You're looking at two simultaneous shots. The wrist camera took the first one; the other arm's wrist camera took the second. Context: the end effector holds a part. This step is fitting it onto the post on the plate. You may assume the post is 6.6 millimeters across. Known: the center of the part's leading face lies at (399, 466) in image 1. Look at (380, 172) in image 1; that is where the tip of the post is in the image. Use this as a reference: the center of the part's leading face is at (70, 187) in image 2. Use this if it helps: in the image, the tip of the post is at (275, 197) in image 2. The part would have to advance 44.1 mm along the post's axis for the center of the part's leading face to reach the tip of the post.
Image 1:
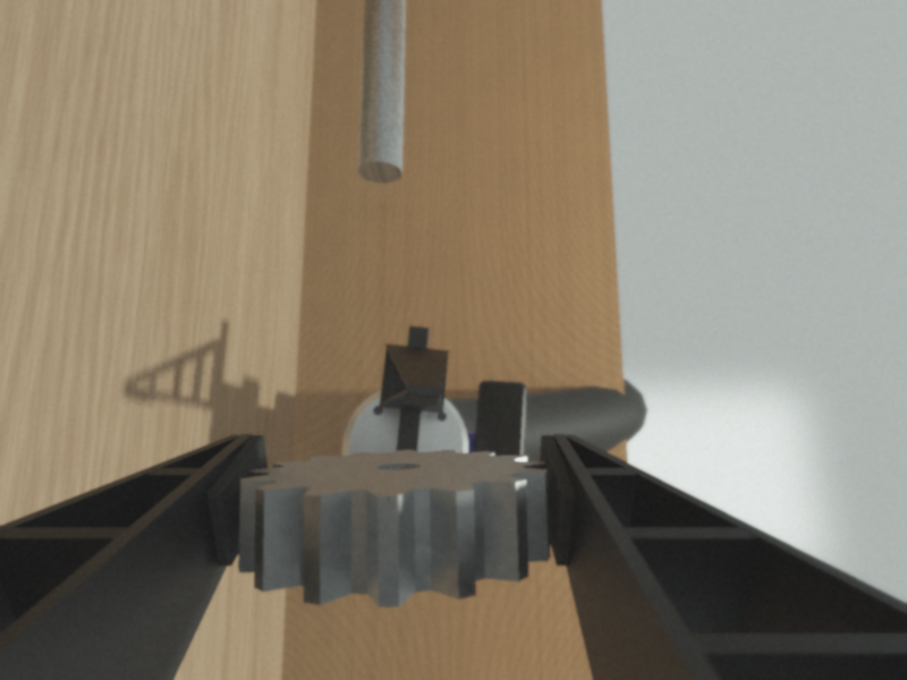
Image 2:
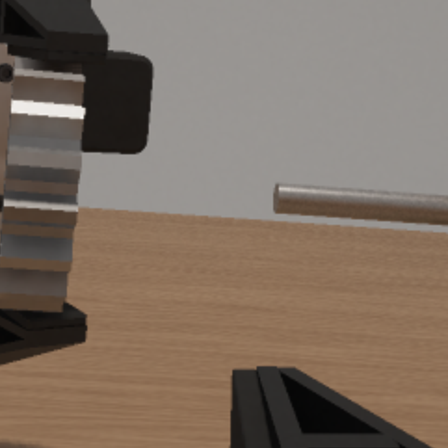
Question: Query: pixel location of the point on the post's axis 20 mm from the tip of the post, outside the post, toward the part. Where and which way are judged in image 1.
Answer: (376, 301)
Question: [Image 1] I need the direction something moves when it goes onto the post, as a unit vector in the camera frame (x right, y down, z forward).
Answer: [0.00, -0.98, 0.18]
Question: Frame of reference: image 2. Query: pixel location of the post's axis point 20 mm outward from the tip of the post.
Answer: (183, 191)
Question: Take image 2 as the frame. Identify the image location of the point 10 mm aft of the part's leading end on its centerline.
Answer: (19, 182)
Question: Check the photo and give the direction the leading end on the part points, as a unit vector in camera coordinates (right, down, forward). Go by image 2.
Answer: [0.99, 0.08, 0.15]
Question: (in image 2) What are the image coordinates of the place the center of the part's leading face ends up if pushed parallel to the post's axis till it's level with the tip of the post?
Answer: (291, 203)
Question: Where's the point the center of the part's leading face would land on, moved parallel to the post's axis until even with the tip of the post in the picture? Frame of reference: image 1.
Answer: (403, 218)
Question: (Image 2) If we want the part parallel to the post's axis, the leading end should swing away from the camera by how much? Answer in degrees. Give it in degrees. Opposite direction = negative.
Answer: -5.0
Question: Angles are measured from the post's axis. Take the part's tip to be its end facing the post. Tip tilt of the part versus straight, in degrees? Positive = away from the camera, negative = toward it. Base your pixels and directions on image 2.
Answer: +5.0°
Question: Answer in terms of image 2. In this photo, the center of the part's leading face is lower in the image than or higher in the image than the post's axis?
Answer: lower
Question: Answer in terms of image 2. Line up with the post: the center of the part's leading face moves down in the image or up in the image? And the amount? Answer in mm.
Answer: 0.9 mm up
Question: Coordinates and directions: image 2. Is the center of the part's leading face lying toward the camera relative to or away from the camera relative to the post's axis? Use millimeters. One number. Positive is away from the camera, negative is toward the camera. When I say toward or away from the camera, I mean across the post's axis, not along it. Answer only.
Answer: -16.9
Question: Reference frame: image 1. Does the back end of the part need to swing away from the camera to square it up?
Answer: No
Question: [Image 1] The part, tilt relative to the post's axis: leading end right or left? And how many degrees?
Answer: 1.8° left
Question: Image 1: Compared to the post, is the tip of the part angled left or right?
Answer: Left.
